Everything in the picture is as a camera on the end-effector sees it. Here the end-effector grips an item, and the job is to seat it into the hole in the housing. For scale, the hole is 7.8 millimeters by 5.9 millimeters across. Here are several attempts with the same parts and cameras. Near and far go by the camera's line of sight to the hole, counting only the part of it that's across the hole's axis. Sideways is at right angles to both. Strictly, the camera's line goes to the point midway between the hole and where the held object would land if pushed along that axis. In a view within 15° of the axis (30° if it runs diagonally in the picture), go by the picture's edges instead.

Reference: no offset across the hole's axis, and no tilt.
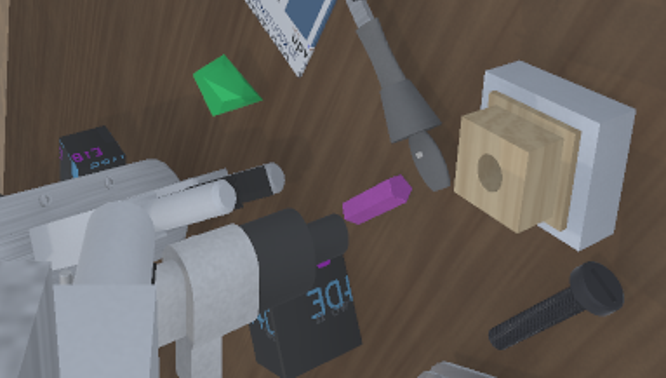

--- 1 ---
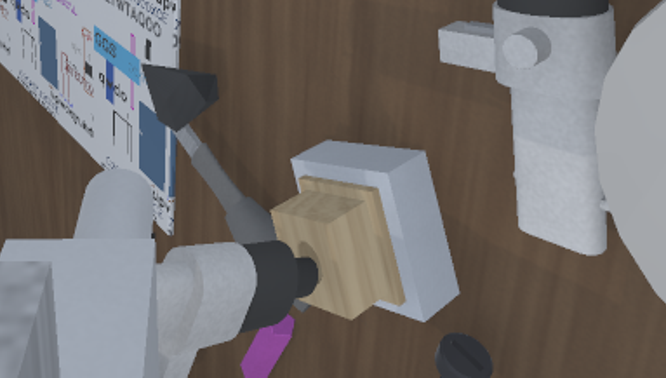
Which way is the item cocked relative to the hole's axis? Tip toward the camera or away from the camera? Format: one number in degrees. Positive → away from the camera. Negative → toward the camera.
17
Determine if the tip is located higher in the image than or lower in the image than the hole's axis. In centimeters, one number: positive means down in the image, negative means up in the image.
0.17
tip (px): [306, 276]

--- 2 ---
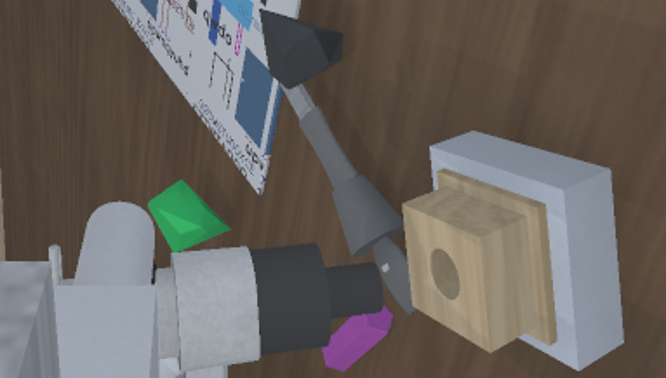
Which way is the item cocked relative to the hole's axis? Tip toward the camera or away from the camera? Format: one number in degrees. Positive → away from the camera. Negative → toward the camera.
-14
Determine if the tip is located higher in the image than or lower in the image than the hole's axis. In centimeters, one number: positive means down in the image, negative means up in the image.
-0.22
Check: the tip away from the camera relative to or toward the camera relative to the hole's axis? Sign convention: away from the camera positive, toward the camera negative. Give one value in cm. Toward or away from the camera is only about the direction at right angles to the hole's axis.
0.44
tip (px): [377, 286]

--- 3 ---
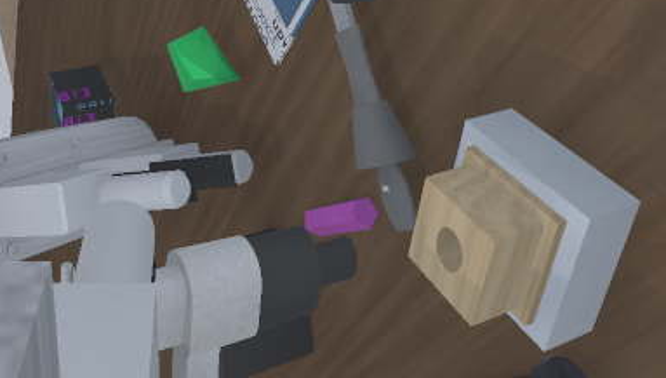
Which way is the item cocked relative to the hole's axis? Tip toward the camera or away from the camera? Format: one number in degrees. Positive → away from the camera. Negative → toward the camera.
2
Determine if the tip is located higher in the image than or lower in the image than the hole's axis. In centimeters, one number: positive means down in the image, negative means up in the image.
-0.37
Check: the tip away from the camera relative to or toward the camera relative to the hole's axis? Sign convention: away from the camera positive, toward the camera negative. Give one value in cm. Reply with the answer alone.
0.96
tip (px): [348, 257]

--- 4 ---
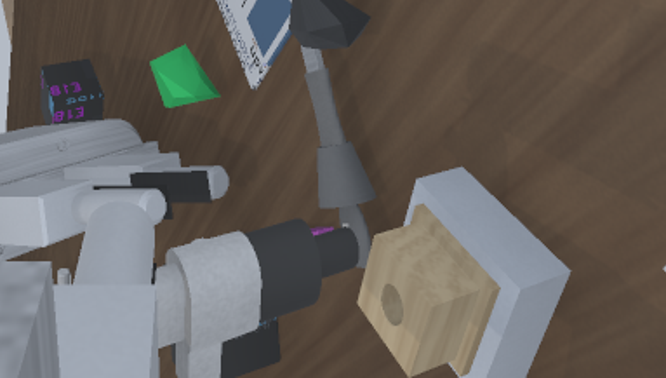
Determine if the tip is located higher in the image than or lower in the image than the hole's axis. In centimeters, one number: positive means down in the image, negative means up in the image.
-1.04
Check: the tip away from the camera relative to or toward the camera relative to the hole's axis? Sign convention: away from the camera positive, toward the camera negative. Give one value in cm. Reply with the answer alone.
-0.70
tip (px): [349, 246]

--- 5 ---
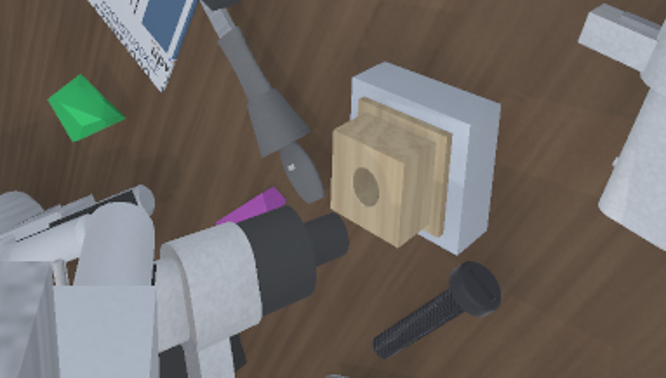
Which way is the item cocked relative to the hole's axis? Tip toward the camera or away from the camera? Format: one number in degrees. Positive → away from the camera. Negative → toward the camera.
-7
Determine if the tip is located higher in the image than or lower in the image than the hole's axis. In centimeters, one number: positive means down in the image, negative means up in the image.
0.39
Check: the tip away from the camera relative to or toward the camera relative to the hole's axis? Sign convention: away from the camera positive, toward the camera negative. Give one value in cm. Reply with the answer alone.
-0.07
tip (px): [338, 233]

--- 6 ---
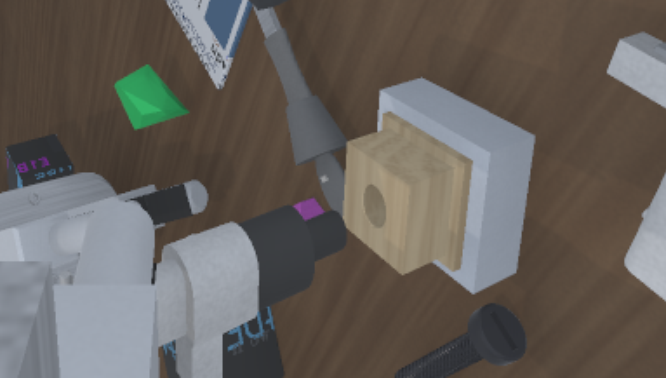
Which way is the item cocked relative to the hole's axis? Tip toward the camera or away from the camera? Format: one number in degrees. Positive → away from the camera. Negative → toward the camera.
0
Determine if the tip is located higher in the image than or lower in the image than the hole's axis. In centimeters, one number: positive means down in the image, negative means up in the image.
0.13
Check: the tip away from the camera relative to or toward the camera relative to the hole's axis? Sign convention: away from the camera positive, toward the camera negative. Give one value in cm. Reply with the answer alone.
0.29
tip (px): [337, 229]

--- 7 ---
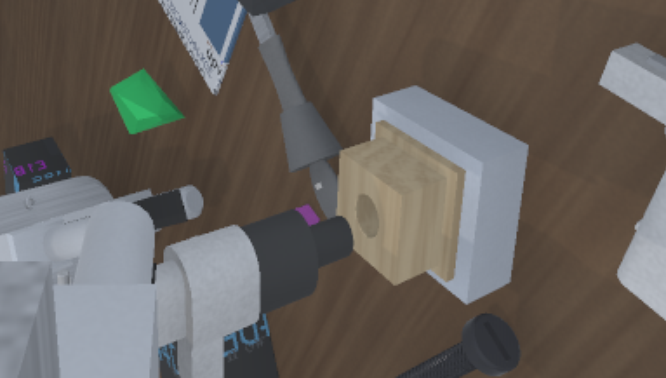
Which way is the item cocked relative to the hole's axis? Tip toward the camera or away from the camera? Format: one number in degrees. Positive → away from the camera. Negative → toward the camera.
-2
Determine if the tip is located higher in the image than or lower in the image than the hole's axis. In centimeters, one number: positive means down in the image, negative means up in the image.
0.15
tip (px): [343, 235]
